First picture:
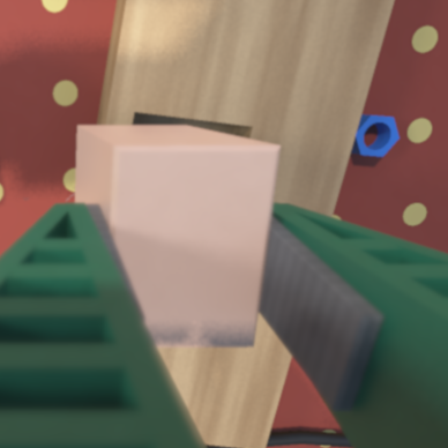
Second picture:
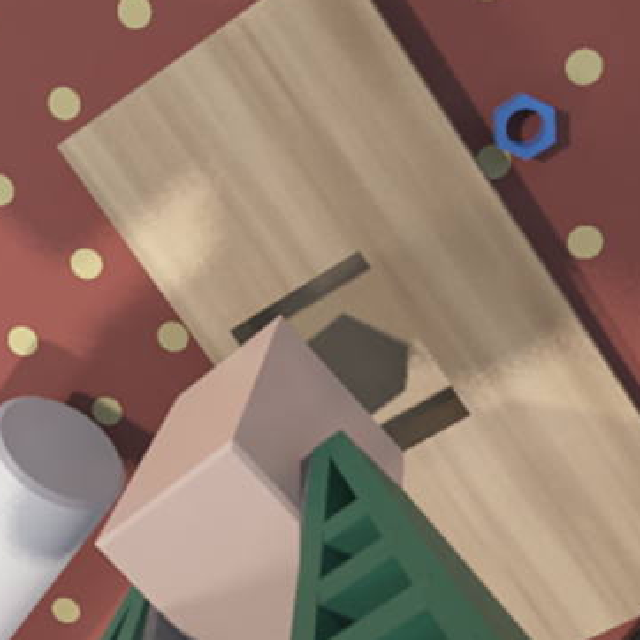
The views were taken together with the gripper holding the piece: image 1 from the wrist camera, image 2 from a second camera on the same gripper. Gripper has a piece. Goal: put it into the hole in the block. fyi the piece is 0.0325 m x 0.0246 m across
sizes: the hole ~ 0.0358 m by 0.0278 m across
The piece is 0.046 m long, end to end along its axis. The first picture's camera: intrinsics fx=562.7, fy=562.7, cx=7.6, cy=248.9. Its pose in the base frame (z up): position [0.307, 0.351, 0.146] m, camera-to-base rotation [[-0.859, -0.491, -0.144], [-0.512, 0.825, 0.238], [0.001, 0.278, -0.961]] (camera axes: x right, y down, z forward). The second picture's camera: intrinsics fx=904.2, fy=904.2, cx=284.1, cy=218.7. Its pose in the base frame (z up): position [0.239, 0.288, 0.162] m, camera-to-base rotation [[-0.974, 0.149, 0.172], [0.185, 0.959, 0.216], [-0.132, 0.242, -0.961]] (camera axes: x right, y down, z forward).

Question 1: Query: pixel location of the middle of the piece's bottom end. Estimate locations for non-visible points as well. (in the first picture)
[127, 196]
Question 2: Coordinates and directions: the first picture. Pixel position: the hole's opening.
[177, 195]
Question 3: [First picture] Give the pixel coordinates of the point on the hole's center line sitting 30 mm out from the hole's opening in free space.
[224, 224]
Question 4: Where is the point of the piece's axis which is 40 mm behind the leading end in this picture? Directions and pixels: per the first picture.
[177, 242]
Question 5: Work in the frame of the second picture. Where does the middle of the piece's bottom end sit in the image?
[290, 422]
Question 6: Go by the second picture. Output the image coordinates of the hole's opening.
[349, 372]
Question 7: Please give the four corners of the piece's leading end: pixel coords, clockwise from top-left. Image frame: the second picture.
[185, 395], [281, 319], [397, 450], [299, 520]
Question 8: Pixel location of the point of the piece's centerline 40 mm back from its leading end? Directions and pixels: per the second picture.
[253, 559]
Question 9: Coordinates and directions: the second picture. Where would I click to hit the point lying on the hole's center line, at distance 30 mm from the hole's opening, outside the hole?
[336, 456]
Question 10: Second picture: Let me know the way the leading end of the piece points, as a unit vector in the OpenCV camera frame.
[0.13, -0.24, 0.96]
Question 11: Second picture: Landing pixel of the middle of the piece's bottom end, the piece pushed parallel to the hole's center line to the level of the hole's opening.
[293, 412]
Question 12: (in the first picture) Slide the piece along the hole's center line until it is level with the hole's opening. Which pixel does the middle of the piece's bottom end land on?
[123, 193]
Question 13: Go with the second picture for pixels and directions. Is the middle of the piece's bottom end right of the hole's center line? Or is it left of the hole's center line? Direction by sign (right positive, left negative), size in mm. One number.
-8
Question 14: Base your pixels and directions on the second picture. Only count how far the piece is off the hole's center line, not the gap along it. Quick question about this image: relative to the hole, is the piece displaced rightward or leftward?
It's displaced leftward.
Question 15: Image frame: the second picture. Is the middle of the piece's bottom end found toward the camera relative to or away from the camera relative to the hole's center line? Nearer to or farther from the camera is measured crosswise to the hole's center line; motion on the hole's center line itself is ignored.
Away
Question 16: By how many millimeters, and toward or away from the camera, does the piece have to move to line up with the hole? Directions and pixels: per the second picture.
10 mm toward the camera.
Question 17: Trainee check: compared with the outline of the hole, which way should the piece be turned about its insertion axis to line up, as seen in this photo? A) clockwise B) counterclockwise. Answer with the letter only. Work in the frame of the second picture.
A
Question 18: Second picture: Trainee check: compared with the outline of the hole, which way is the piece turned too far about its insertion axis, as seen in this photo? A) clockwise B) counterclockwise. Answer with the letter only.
B
